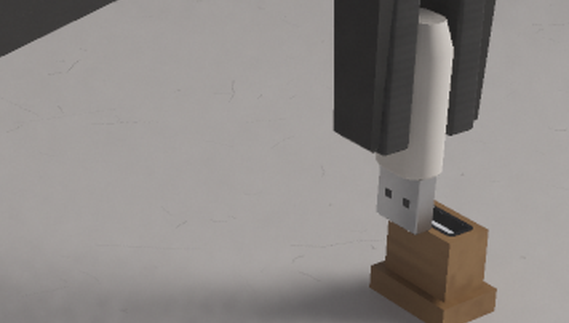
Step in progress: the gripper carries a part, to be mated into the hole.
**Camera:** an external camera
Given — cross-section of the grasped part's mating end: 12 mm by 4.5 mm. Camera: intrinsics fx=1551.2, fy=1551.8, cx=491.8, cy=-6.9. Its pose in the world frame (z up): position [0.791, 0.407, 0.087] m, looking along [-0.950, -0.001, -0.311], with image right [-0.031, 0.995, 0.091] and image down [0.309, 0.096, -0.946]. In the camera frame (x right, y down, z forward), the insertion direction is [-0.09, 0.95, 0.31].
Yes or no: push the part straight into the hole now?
No. Move the part 6.9 mm right and 2.5 mm to the far side. Then slide it straight in.
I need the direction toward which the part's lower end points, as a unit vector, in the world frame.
[0.01, -0.01, -1.00]
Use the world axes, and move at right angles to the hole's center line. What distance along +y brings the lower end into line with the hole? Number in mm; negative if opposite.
6.8
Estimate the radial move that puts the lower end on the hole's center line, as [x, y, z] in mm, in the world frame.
[-2.8, 6.8, 0.0]
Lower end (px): (403, 221)
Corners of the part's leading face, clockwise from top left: (375, 212), (392, 207), (432, 230), (415, 235)
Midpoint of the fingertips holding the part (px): (406, 131)
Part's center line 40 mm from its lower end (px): (420, 32)
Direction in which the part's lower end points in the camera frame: [-0.10, 0.95, 0.30]
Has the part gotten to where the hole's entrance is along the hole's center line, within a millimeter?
Yes
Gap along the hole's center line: 0.2 mm
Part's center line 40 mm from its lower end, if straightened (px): (418, 32)
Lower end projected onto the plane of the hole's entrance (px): (403, 222)
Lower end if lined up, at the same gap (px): (438, 218)
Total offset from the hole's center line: 7.4 mm
